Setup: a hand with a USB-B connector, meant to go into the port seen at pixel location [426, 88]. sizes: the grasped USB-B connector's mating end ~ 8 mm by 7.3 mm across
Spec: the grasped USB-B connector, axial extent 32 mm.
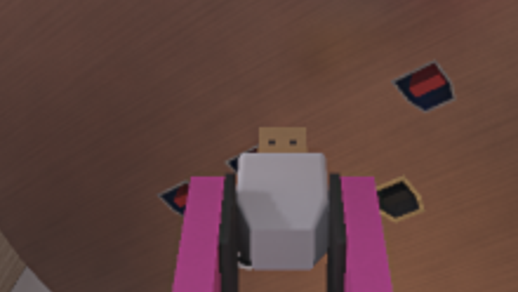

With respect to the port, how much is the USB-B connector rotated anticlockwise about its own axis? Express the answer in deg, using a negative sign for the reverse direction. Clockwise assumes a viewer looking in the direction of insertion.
-38.3

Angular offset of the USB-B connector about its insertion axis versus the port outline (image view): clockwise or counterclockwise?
clockwise

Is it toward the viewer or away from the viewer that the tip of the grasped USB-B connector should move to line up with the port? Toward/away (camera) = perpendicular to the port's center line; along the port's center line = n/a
Toward

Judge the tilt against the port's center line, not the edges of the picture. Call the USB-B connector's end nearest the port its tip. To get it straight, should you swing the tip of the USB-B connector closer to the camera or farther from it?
closer

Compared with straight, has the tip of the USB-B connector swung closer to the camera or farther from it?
farther

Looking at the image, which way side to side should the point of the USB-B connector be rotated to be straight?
Right

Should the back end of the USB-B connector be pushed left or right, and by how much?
Left, 11.5°
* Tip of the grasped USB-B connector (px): (282, 145)
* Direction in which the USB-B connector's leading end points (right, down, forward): [0.00, -0.56, 0.83]
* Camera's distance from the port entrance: 16.4 cm
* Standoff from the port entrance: 12.4 mm
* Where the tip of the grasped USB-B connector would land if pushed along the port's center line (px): (299, 102)
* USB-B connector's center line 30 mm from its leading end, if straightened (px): (233, 271)
